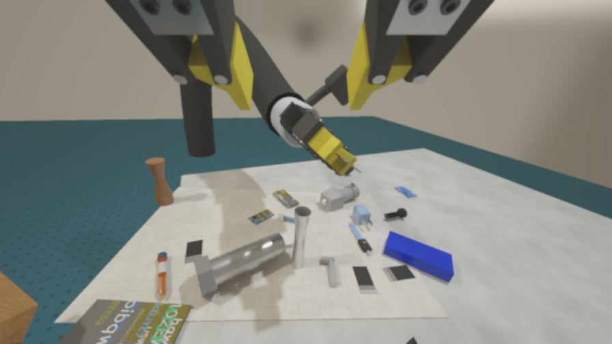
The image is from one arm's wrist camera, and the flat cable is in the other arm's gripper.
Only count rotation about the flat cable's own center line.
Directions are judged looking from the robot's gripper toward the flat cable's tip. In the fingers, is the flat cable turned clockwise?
Yes
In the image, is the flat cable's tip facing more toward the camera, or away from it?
Toward
